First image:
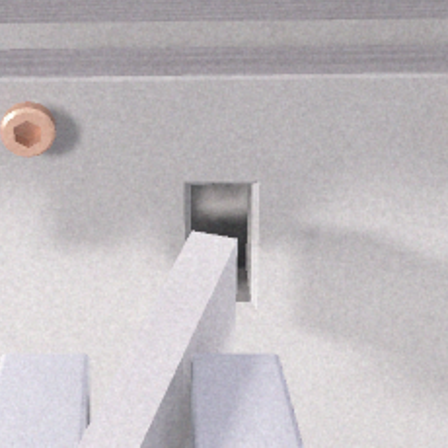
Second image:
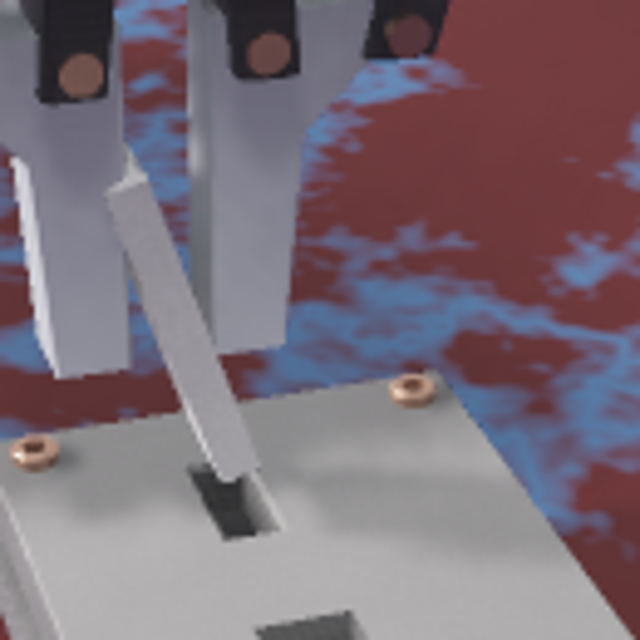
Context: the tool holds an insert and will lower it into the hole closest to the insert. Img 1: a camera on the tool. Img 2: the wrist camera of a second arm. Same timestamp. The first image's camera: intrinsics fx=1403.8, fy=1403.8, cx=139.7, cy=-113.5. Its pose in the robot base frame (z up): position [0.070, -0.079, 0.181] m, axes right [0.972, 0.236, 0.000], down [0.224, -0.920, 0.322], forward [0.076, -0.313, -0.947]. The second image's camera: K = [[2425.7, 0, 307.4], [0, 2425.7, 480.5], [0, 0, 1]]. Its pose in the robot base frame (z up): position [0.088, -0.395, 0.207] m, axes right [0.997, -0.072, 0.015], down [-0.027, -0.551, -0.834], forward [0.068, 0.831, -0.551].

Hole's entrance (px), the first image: (221,247)
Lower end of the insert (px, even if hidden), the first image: (215,285)
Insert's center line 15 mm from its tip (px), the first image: (173,374)
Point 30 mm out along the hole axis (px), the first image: (240,440)
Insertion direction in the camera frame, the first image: [0.00, -0.32, 0.95]
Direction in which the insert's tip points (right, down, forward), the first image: [0.31, -0.31, 0.90]
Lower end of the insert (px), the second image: (227,450)
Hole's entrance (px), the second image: (235,497)
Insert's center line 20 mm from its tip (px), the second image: (172,313)
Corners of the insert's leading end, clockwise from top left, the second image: (200,430), (226,418), (255,470), (228,482)
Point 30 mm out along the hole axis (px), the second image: (235,270)
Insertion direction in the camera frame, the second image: [-0.01, 0.83, 0.55]
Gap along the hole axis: 6.8 mm
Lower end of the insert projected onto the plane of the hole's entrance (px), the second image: (227,499)
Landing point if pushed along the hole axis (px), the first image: (212,248)
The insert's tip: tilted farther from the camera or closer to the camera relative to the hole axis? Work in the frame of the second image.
Farther
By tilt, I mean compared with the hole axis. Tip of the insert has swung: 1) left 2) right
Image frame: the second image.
2
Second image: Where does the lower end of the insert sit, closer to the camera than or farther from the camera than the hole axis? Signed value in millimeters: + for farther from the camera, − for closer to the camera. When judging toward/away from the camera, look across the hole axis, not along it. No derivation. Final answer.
-0.3
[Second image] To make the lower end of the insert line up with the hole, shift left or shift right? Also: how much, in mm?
1.0 mm right
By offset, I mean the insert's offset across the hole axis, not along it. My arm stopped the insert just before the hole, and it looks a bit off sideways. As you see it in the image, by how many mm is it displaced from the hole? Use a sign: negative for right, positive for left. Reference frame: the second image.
+1.0 mm
